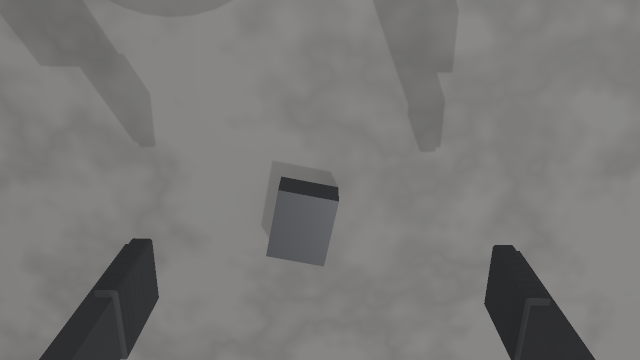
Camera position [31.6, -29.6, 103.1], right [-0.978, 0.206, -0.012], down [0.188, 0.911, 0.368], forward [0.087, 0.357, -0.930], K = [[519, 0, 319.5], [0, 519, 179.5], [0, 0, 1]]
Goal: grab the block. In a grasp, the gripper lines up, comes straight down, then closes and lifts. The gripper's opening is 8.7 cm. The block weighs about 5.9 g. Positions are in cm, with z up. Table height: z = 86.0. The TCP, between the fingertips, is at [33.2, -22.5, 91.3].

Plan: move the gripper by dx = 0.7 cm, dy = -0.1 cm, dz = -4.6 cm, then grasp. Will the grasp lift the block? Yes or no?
Yes

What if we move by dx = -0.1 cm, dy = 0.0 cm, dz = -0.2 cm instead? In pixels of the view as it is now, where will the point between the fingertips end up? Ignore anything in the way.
[323, 267]

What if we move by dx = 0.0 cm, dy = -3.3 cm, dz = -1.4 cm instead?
[296, 138]

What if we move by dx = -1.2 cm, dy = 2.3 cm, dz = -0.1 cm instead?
[381, 332]

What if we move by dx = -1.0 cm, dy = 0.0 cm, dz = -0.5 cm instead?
[357, 256]
